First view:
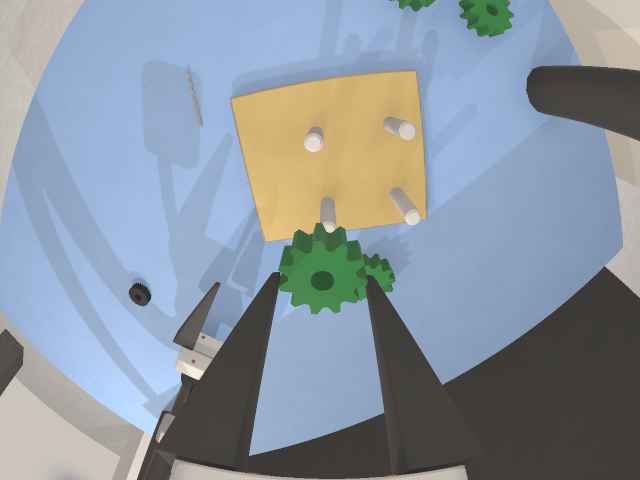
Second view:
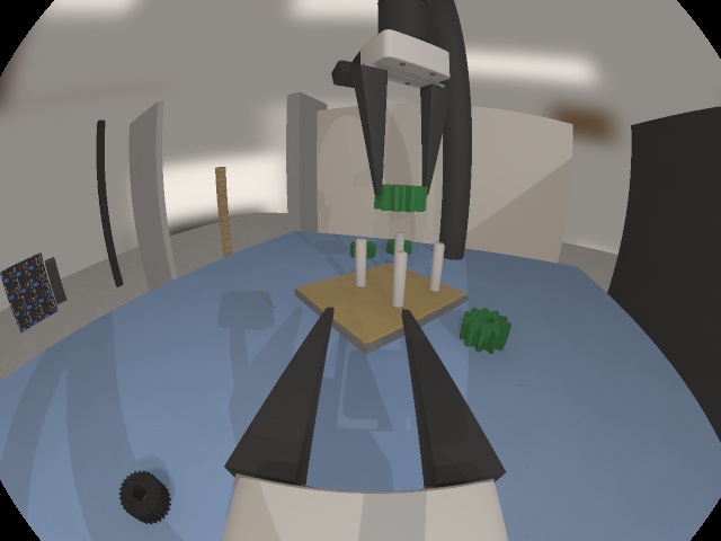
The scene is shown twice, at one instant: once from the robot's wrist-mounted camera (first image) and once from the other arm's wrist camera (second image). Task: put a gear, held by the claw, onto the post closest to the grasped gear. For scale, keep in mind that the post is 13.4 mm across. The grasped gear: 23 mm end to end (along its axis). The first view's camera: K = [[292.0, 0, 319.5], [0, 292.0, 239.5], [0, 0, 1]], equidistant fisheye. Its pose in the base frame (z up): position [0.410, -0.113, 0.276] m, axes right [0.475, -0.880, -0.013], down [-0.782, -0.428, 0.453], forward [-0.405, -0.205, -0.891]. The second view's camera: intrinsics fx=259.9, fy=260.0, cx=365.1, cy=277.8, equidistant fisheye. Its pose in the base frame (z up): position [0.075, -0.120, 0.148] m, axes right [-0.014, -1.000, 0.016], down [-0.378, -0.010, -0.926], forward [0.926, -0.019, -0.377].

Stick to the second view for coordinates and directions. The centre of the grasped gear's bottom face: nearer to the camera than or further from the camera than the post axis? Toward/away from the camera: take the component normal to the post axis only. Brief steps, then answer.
The second view: leading end at (399, 208), post at (401, 251)
The first view: leading end at (322, 259), post at (328, 230)
Let g be the gap along the axis, d the offset away from the second view's camera, and s the offset to the right in the second view
s ≈ -3.4 mm
In the second view it looks 41.9 mm out along the axis: 0.96 g + 0.28 d = 41.9
In the first view it looks 18.3 mm out along the axis: 0.42 g - 0.7 d + 0.58 s = 18.3
Solving: g = 44.3 mm, d = -2.4 mm
Final answer: Nearer
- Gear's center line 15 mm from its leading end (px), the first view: (322, 272)
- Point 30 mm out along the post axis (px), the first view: (328, 249)
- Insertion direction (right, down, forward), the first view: [0.01, -0.45, 0.89]
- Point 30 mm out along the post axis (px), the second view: (402, 222)
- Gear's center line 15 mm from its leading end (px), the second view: (400, 193)
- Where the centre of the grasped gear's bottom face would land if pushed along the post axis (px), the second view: (397, 252)
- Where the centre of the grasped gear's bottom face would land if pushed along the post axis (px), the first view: (323, 229)
